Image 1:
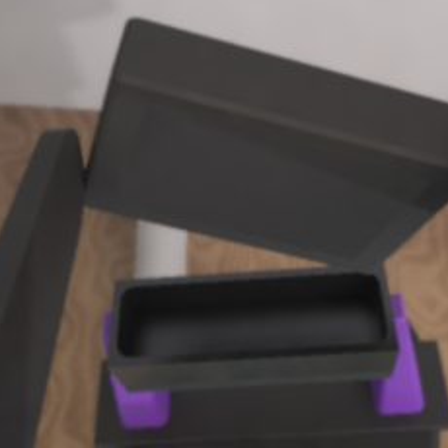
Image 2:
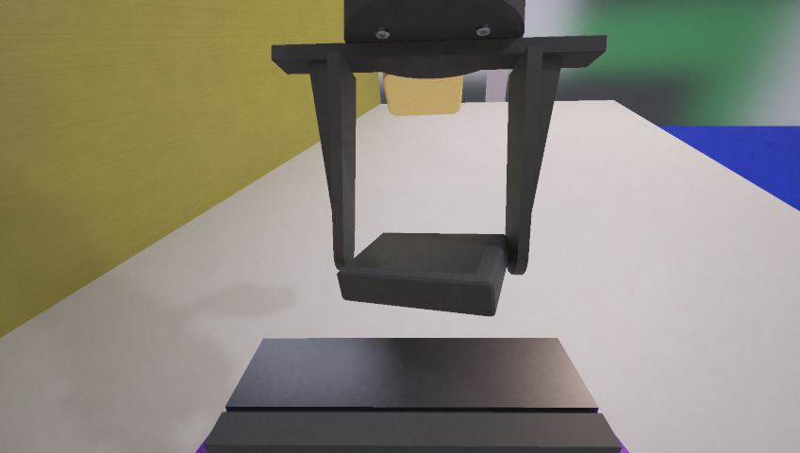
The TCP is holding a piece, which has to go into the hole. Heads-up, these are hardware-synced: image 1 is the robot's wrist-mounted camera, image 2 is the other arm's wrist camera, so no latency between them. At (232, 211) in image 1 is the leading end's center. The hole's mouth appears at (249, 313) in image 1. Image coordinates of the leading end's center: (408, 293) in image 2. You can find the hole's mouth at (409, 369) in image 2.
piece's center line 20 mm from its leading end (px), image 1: (264, 159)
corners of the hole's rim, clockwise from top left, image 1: (121, 287), (378, 270), (390, 342), (115, 358)
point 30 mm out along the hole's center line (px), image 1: (237, 262)
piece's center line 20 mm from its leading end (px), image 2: (426, 266)
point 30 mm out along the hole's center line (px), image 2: (408, 292)
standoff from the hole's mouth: 38 mm
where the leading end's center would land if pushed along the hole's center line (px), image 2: (409, 390)
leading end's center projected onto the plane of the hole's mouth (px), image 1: (248, 283)
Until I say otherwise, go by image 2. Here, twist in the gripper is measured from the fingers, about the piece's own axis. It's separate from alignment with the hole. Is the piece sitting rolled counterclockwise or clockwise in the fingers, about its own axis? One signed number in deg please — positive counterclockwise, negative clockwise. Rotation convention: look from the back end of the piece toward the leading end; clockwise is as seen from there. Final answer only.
-8
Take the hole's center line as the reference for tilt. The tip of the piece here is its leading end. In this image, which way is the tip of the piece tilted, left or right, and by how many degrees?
Left, 22 degrees
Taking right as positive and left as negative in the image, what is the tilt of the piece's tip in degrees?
-22°
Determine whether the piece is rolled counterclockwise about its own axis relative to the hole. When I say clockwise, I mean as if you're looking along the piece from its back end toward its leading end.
no
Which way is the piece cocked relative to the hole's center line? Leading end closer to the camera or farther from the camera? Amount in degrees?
1° closer
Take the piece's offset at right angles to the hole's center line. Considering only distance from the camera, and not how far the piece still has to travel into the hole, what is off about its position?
It is too far from the camera
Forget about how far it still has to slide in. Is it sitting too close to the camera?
No
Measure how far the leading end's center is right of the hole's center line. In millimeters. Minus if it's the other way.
0
